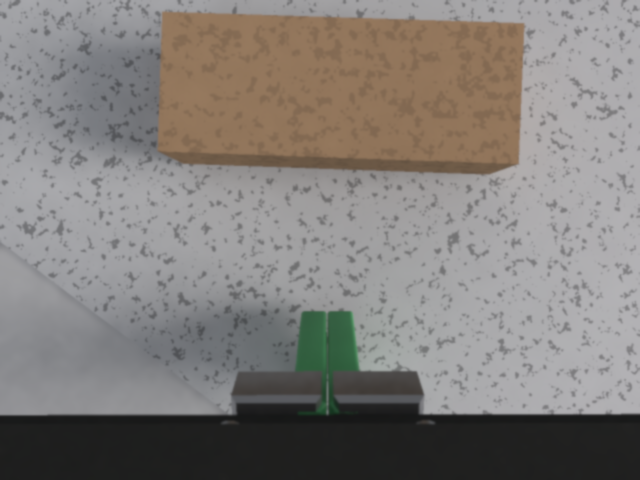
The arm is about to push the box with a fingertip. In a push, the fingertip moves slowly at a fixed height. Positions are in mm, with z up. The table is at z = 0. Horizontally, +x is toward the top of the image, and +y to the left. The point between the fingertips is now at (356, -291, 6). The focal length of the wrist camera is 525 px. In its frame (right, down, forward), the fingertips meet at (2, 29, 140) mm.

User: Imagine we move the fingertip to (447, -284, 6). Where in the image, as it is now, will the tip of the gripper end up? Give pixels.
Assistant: (300, 5)

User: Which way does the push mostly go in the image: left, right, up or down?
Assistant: up

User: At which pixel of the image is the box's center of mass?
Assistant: (338, 99)

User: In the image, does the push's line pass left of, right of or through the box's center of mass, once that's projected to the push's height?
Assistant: Left of it

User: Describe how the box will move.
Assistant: It slides, and turns clockwise by about 35° (seen from above).
